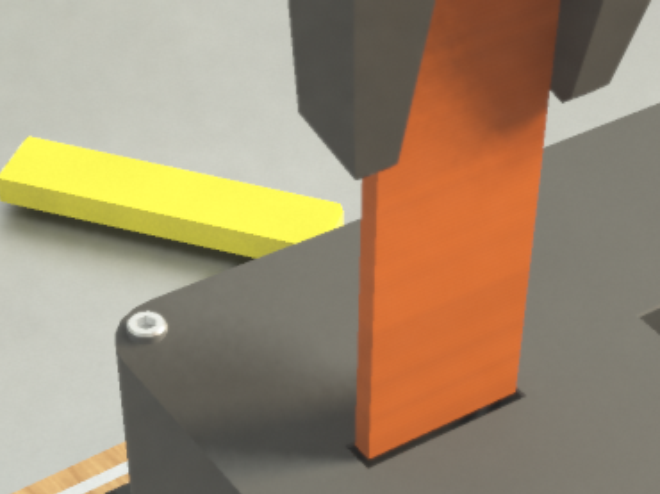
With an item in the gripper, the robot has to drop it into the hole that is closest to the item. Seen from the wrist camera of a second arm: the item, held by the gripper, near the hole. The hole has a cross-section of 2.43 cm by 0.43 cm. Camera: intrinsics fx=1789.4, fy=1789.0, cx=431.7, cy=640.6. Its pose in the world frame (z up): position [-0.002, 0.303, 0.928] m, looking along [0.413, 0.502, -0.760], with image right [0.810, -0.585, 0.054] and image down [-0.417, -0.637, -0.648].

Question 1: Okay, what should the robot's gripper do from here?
It's lined up and straight, so guide it straight in.

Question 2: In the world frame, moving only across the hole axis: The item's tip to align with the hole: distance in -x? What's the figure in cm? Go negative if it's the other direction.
0.0

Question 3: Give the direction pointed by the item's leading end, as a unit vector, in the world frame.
[0.00, 0.00, -1.00]

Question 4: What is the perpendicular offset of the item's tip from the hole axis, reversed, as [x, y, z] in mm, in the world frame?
[0.0, -0.1, 0.0]

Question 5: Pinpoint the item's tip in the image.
(436, 419)

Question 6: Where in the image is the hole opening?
(437, 420)

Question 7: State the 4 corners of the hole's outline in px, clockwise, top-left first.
(348, 446), (502, 376), (523, 395), (367, 466)

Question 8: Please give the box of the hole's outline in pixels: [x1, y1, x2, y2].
[348, 376, 523, 466]

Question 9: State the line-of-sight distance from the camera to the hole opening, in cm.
22.8 cm

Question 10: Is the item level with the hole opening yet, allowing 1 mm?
yes

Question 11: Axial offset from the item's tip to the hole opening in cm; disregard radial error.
0.0 cm

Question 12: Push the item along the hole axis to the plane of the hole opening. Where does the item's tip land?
(436, 420)

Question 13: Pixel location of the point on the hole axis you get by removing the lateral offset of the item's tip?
(437, 419)
